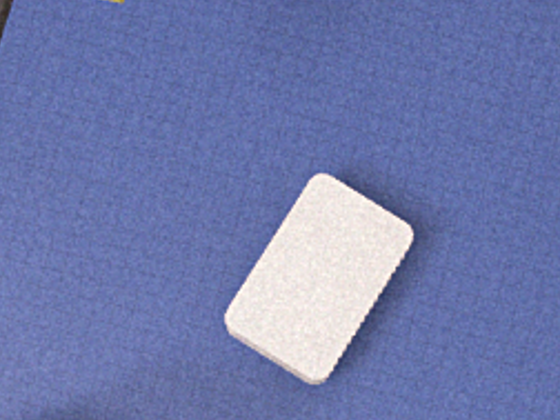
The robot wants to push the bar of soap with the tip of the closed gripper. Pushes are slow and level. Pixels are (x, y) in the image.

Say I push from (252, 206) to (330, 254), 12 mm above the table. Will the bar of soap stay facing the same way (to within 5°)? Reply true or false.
false
